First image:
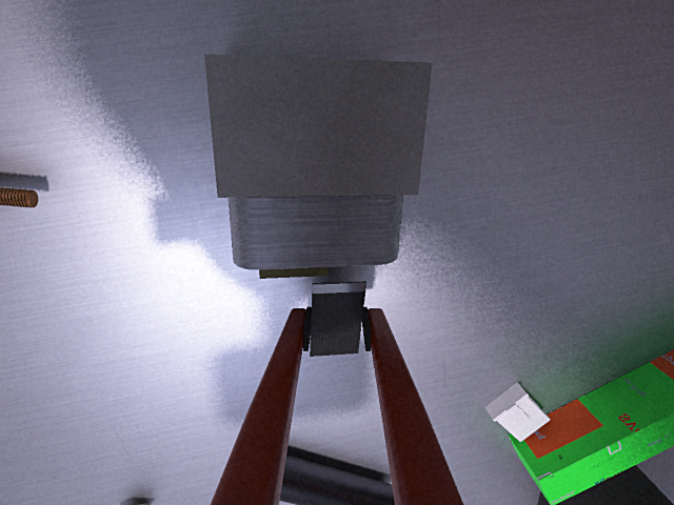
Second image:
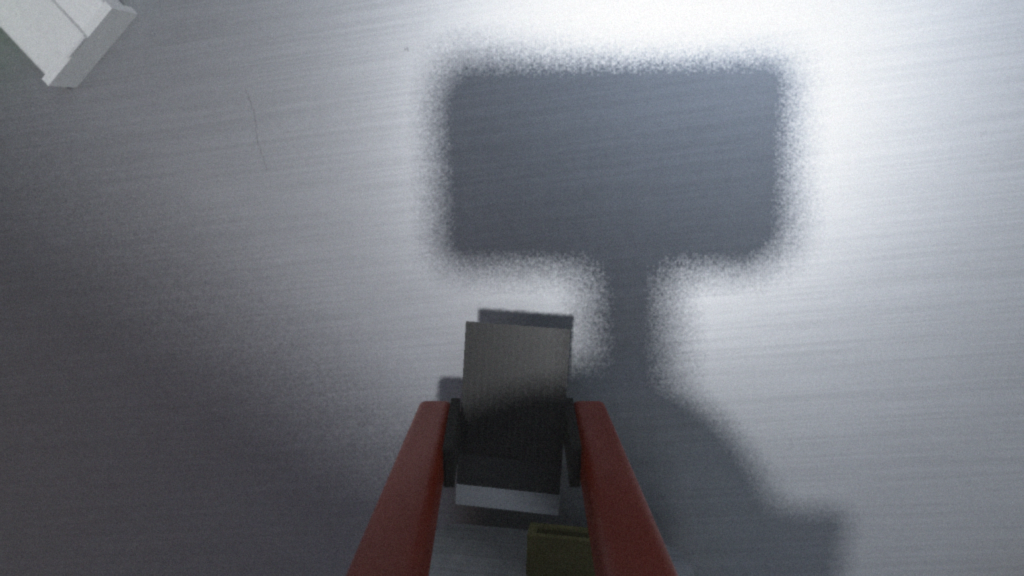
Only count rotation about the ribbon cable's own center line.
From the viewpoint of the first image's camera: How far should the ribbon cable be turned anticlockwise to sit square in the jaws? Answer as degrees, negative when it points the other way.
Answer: -9

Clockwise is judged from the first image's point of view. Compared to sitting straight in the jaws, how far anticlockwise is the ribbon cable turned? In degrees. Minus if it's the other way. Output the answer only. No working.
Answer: +9

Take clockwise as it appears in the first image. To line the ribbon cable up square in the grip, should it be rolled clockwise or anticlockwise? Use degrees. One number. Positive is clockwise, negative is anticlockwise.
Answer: +9
